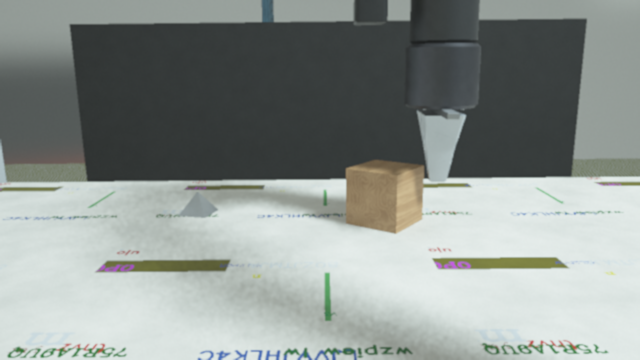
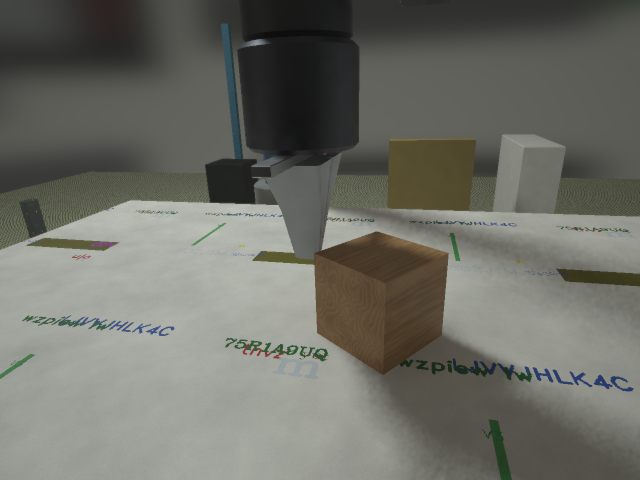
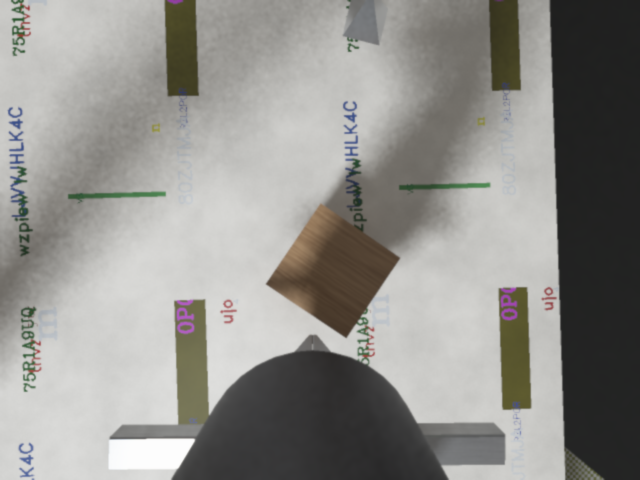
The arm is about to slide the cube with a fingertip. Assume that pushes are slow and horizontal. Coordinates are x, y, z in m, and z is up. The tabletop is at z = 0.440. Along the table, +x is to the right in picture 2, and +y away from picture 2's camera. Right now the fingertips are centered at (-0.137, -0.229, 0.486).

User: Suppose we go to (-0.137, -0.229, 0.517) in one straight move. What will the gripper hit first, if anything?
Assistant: Nothing
